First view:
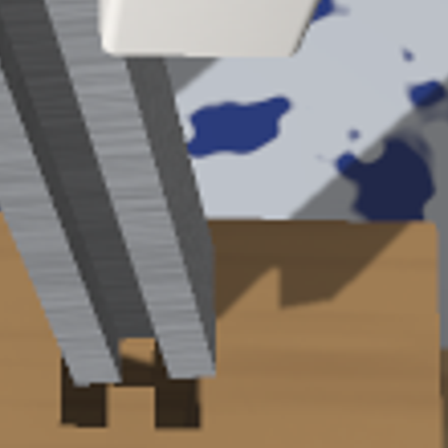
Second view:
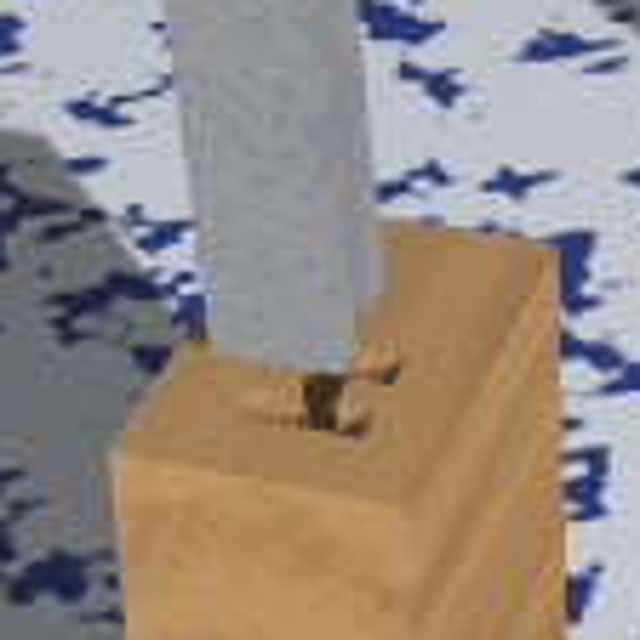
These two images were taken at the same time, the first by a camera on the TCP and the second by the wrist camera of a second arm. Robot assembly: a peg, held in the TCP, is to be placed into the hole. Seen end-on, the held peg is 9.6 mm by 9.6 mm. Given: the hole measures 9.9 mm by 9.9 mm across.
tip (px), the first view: (145, 317)
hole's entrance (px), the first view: (131, 362)
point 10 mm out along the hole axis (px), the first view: (137, 306)
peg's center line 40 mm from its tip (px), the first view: (58, 59)
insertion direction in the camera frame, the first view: [0.02, 0.35, 0.94]
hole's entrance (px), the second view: (318, 385)
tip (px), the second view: (299, 322)
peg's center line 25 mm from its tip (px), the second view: (267, 56)
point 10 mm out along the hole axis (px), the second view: (311, 269)
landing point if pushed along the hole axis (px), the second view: (302, 376)
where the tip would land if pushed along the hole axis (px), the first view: (143, 343)
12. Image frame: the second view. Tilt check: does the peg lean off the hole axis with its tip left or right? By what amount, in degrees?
right, 2°
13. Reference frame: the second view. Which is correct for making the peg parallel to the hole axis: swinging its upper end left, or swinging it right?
right
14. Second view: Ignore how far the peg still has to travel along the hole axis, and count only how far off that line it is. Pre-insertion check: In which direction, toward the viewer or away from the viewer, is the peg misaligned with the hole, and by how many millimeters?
Away from the viewer, 1 mm
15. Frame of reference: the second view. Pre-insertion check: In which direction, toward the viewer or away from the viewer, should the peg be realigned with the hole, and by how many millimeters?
Toward the viewer, 1 mm
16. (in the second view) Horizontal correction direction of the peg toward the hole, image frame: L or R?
R
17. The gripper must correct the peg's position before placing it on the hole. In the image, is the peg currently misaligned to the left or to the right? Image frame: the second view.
To the left
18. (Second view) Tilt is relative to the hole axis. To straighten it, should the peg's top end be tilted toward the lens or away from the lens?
Away from the lens, 9 degrees.
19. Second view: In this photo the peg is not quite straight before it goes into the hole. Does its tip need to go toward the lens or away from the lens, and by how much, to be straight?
Toward the lens, 9°
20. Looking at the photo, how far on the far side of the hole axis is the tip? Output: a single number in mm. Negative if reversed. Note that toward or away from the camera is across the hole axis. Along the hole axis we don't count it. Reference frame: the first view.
2
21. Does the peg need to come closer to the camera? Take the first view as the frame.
Yes.
